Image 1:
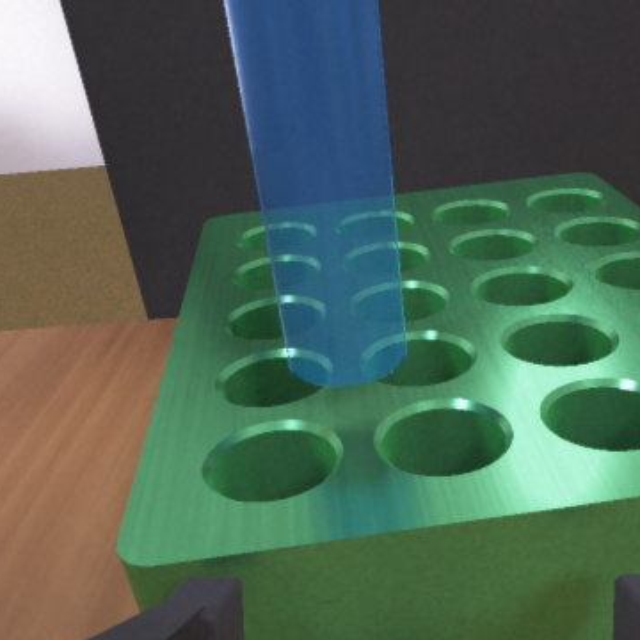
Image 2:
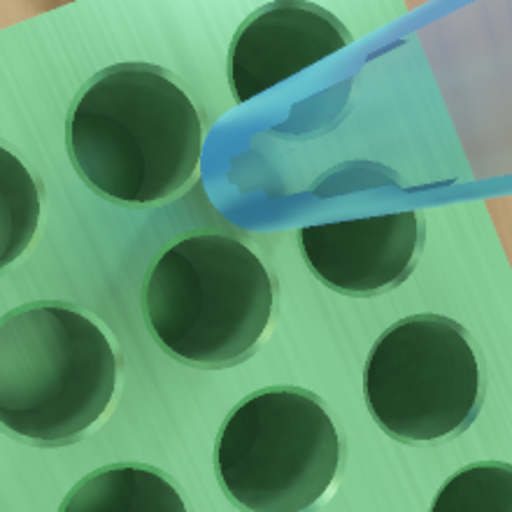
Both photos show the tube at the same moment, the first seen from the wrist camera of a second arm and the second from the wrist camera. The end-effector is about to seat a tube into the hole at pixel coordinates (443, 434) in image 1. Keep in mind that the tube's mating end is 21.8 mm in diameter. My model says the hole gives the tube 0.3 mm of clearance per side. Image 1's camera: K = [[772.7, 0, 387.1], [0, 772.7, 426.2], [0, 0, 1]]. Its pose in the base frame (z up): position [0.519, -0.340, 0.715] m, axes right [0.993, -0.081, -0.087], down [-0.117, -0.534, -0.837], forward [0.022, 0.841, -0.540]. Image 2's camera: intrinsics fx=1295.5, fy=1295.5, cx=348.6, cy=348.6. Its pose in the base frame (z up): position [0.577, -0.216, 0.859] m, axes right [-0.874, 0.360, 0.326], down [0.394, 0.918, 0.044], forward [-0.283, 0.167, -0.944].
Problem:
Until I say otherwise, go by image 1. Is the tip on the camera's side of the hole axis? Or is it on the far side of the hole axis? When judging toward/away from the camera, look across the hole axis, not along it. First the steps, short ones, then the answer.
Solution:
Tip at [348, 360], hole at [443, 434]
Gap along the axis ≈ 10.5 mm
Pushed straight in, it lands at [354, 408]
Its miss has a component of 34.3 px away from the camera
Scale that way ≈ 2.89 px/mm
Offset = 34.3 / 2.89 = 11.9 mm
So: far side

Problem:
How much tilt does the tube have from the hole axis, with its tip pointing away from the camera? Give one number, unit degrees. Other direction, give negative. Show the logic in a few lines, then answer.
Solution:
If it were straight, the tube would be seen about 63° from end-on
It's seen about 63° from end-on
Its rear end leans 63 - 63 = 0°
So: 0

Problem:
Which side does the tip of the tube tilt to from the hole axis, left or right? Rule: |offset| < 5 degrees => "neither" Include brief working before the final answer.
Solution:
Tip at [348, 360]
50 mm back along its center line: [310, 64]
If it were straight, that would be at [310, 64]
The difference has a component of 0.0 px right
At about 6.69 px/mm, that's 0.0 / 6.69 = 0.0 mm
Its rear end leans asin(0.0 / 50) = 0° that way
So: neither
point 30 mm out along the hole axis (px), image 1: [433, 276]
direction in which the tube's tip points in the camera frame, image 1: [0.09, 0.84, 0.54]
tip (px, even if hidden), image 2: [262, 167]
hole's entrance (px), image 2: [139, 135]
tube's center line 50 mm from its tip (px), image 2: [363, 133]
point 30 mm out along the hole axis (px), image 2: [174, 112]
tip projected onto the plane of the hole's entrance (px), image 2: [247, 172]
